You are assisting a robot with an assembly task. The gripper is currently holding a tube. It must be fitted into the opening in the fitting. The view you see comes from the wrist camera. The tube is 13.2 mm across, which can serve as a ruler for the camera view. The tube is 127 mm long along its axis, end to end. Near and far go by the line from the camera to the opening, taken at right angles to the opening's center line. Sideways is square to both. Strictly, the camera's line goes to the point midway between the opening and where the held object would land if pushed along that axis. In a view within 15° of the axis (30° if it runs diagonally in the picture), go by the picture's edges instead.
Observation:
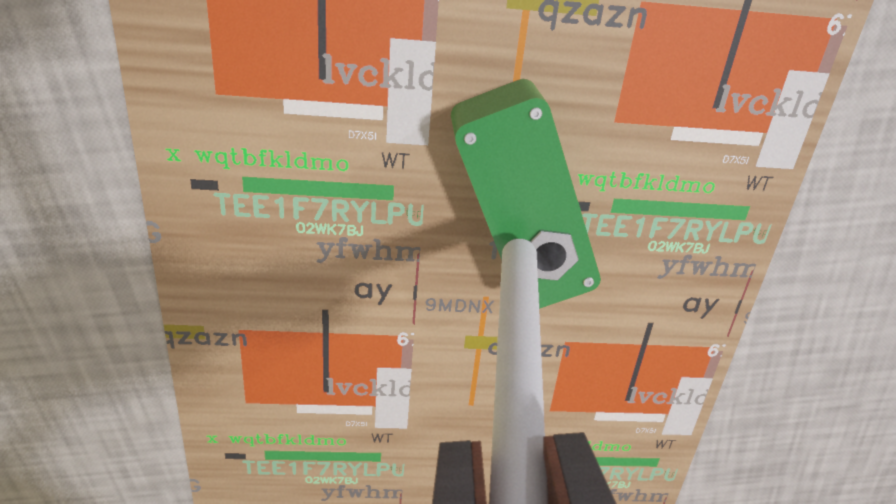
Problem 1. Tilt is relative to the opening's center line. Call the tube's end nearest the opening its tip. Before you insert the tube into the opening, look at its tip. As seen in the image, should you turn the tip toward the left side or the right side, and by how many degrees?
The left side, 8 degrees
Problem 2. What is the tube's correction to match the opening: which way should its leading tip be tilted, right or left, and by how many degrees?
Left, 8 degrees
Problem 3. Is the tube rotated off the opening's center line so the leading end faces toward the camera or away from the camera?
away
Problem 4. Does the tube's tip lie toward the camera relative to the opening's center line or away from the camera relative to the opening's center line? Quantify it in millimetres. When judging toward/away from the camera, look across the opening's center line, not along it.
toward, 10.4 mm
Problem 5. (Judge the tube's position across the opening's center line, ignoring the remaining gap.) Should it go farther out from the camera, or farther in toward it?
Farther out from the camera, 10.4 mm.
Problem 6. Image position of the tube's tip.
(519, 253)
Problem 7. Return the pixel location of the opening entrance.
(549, 256)
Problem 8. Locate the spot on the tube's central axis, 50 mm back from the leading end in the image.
(519, 329)
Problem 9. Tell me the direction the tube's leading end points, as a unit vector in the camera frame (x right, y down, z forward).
[0.10, -0.48, 0.87]
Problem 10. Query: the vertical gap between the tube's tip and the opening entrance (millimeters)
7.1 mm
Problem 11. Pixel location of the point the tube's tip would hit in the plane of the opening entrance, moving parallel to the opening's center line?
(516, 245)
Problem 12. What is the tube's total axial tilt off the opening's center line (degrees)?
9°
